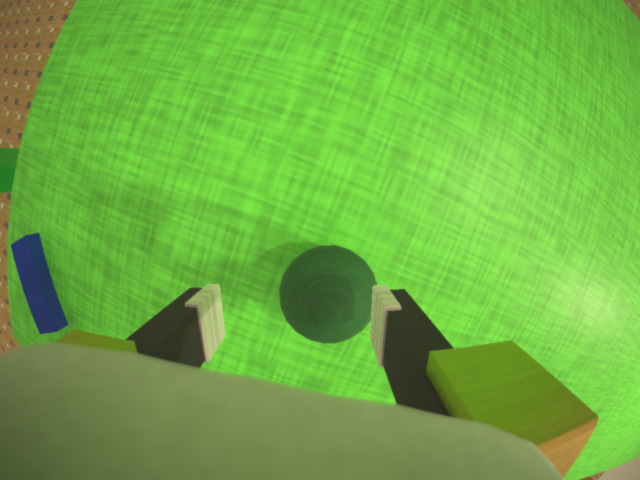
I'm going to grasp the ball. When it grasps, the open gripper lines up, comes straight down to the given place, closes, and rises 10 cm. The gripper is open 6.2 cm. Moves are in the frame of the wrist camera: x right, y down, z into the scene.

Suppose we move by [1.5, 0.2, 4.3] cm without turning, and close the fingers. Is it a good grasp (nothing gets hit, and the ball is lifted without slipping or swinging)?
Yes.

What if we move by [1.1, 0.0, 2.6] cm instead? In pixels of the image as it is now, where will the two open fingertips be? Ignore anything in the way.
[260, 299] and [383, 299]

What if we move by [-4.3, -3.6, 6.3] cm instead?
[191, 230] and [283, 230]

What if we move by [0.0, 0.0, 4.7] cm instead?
[248, 292] and [357, 292]

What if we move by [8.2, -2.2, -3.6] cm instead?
[456, 266] and [584, 260]
